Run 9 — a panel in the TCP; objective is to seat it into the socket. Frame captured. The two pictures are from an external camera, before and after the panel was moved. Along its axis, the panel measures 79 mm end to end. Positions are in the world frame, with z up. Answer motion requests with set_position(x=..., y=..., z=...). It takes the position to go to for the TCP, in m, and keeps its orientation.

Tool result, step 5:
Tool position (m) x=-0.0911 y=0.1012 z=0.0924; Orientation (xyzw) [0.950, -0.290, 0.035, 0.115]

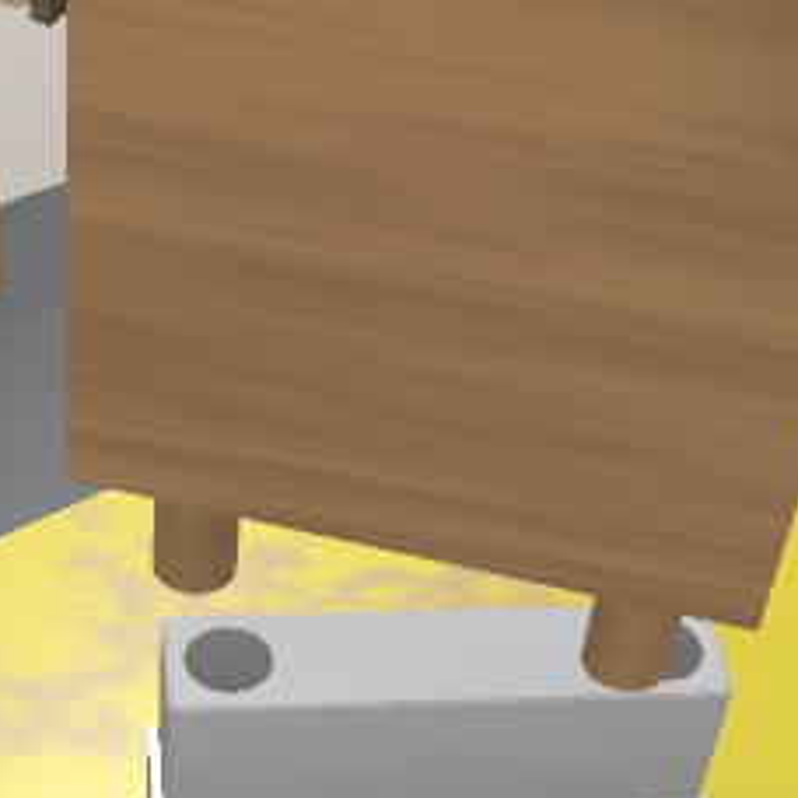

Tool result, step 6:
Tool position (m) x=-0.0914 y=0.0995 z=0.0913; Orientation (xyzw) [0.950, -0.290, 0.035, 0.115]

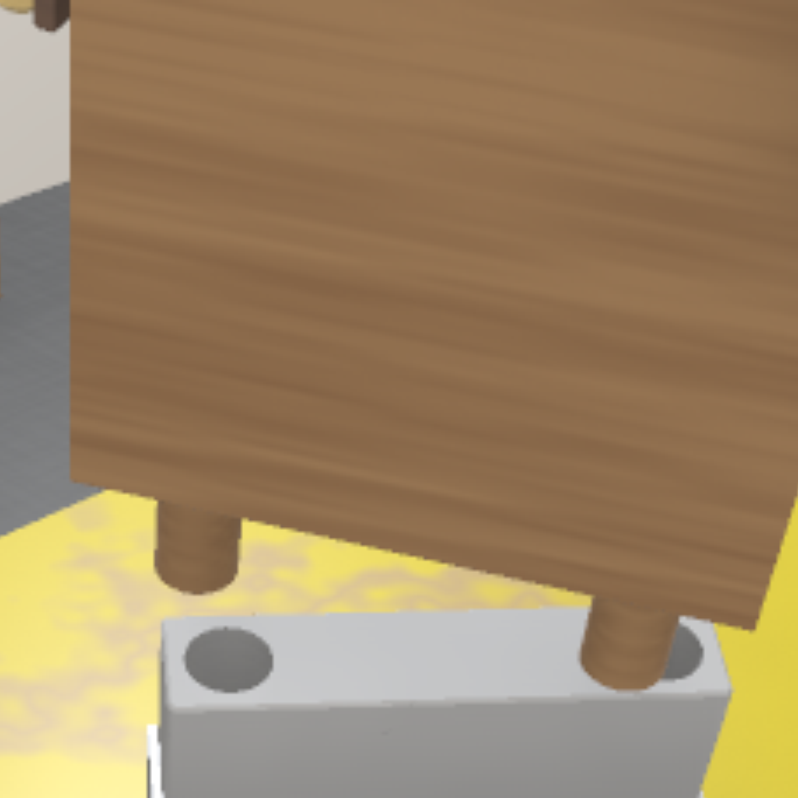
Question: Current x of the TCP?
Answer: -0.0914
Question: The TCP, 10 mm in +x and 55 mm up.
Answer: set_position(x=-0.0814, y=0.0995, z=0.1463)
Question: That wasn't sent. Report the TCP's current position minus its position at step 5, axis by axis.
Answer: x=-0.0003 y=-0.0017 z=-0.0011
